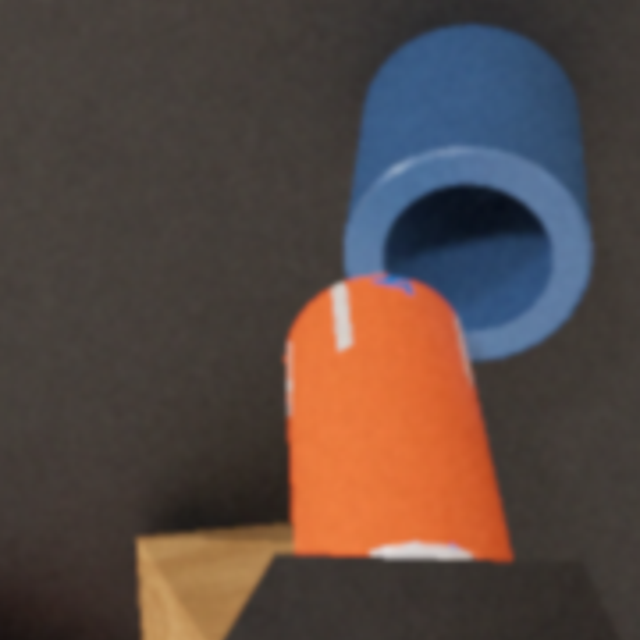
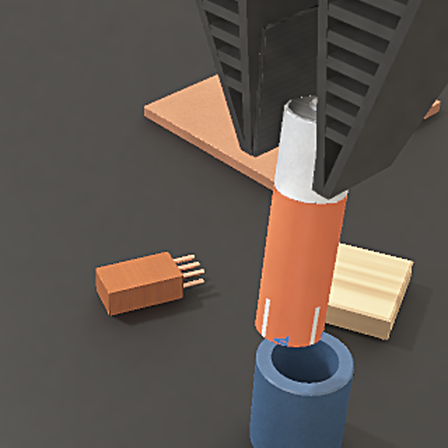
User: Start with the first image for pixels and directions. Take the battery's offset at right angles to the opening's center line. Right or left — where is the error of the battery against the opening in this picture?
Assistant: Left
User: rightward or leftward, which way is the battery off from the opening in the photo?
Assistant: leftward
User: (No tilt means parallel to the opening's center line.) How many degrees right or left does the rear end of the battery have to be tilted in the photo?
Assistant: 7° left.
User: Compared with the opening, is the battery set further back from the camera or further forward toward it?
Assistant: Further back
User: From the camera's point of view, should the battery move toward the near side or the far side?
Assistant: Toward the near side.
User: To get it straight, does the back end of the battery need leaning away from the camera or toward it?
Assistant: Away from the camera
